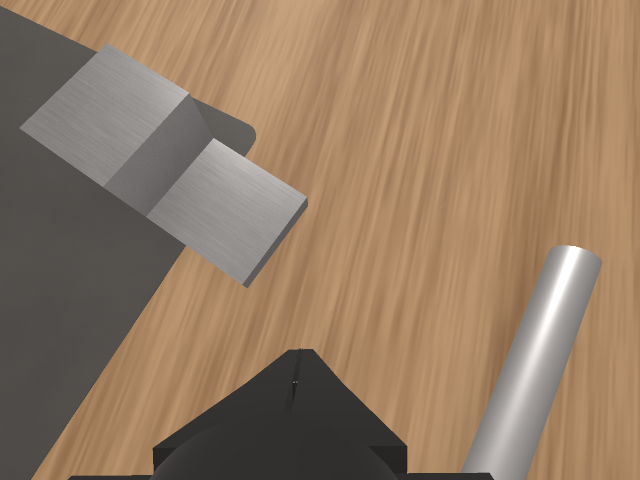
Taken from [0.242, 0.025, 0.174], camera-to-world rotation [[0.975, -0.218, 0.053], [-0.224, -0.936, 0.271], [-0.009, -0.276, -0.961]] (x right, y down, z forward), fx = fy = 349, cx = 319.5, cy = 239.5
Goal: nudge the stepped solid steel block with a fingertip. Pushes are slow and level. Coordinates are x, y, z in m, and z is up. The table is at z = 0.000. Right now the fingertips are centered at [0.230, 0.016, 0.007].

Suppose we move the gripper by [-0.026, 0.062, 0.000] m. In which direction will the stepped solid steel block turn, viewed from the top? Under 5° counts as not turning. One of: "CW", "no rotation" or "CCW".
no rotation

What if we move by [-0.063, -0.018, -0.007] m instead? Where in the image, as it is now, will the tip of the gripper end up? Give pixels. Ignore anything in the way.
[172, 440]

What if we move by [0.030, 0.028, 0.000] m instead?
[349, 290]
